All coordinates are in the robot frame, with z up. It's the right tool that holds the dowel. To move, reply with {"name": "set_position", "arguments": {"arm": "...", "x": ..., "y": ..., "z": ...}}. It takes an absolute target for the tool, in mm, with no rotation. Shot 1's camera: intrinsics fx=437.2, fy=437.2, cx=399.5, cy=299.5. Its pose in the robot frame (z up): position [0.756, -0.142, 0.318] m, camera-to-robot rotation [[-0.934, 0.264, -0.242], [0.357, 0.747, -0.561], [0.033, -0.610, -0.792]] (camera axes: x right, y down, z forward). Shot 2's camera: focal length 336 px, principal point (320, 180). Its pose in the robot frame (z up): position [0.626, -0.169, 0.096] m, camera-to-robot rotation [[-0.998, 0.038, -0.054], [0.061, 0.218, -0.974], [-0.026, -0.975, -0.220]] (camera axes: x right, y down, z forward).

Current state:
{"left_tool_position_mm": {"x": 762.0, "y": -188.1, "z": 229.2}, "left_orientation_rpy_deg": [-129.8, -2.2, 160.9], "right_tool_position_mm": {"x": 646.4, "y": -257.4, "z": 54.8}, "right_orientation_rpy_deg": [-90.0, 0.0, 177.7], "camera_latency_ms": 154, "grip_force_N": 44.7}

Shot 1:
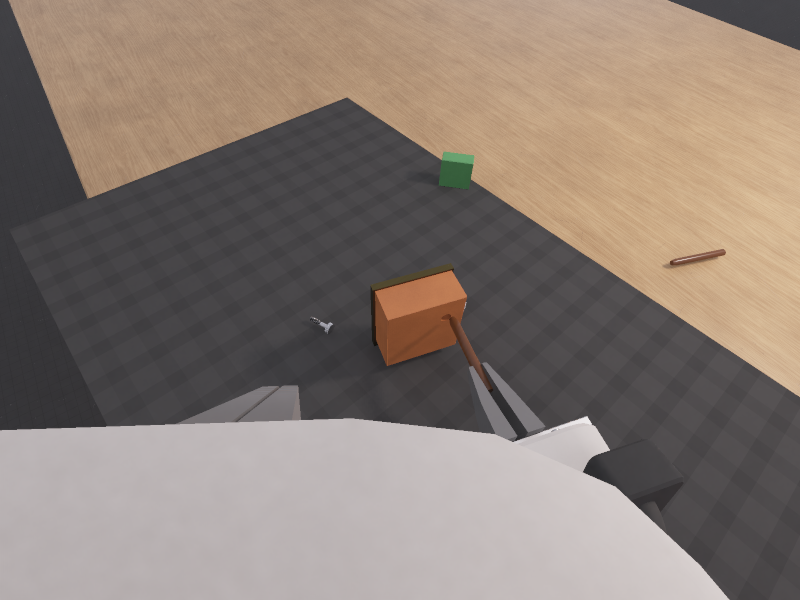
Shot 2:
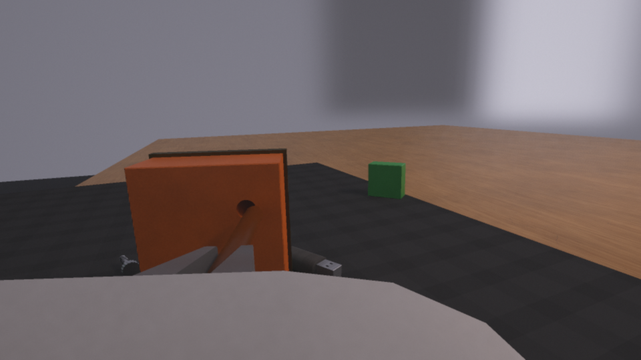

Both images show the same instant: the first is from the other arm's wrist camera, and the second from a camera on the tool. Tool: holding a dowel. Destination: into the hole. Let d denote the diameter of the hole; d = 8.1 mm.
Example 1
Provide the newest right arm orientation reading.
[-90.0, 0.0, 177.7]

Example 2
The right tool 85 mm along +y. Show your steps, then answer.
Now at {"x": 646.4, "y": -257.4, "z": 54.8}
Move by {"x": 0.0, "y": 85.0, "z": 0.0}
x: 646.4 + 0.0 = 646.4
y: -257.4 + 85.0 = -172.4
z: 54.8 + 0.0 = 54.8
So: {"name": "set_position", "arguments": {"arm": "right", "x": 646.4, "y": -172.4, "z": 54.8}}
